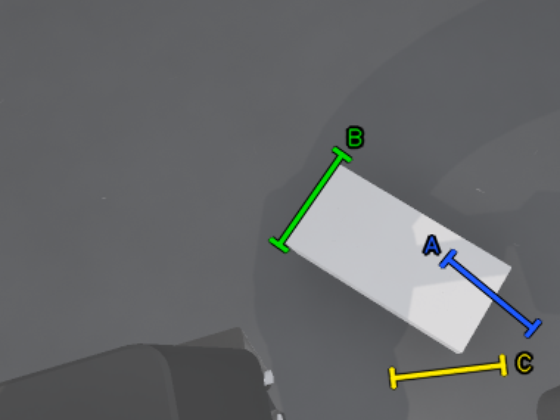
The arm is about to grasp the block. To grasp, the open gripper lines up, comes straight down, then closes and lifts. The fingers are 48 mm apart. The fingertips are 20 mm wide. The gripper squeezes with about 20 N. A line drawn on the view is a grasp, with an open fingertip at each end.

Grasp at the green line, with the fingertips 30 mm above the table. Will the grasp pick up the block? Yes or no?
Yes
